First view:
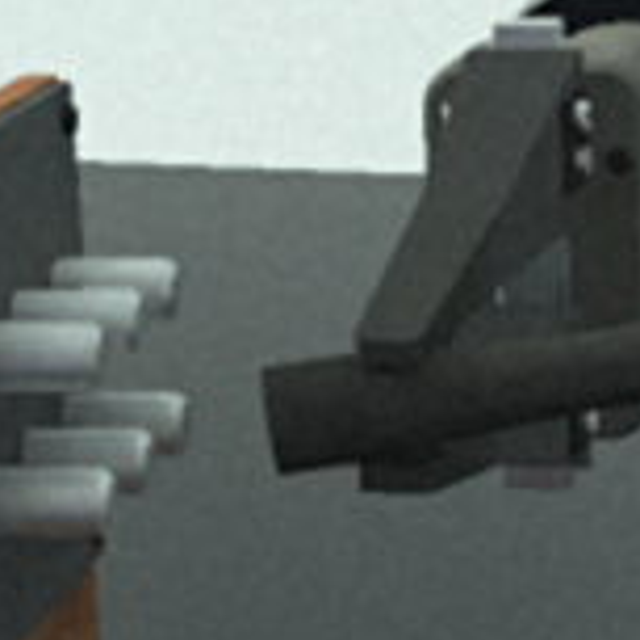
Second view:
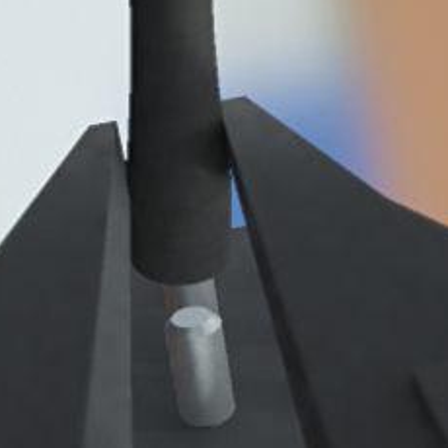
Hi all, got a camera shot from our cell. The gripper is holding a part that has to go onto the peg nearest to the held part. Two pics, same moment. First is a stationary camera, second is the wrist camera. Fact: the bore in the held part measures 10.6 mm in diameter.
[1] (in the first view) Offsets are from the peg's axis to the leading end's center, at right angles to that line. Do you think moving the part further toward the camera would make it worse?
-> No

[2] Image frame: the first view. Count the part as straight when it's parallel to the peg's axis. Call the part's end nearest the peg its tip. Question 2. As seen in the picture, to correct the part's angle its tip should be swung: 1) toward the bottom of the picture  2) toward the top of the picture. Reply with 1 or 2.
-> 2

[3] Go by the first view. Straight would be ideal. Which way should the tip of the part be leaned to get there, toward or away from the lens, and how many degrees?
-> Away from the lens, 9.1°
